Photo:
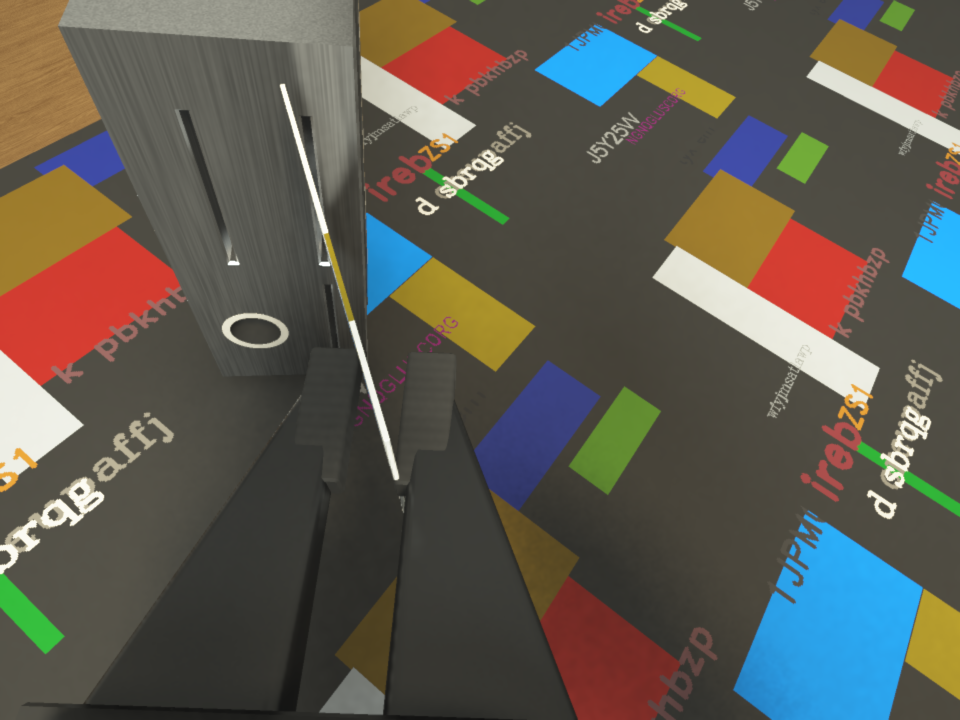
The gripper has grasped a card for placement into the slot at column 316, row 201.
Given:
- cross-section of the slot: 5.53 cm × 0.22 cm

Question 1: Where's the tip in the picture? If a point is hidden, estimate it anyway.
[308, 178]
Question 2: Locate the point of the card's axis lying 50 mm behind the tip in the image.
[355, 337]
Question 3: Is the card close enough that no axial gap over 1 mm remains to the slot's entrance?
No
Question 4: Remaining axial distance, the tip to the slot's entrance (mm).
9 mm
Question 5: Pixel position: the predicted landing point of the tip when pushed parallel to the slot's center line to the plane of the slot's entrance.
[309, 153]
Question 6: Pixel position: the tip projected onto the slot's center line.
[315, 224]
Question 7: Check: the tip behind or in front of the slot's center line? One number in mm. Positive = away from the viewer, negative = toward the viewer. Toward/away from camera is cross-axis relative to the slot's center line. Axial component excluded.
-17
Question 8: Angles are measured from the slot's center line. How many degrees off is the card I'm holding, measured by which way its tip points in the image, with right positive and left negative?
-13°
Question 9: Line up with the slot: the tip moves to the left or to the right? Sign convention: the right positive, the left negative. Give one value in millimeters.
2
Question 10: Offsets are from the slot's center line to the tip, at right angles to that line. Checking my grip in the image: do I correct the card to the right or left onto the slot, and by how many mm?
Right, 2 mm
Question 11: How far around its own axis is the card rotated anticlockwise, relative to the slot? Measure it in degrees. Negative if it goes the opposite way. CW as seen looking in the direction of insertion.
6
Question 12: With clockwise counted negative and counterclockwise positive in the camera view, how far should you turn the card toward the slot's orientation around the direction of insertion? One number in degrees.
-6°
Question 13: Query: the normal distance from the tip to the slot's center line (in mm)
17 mm
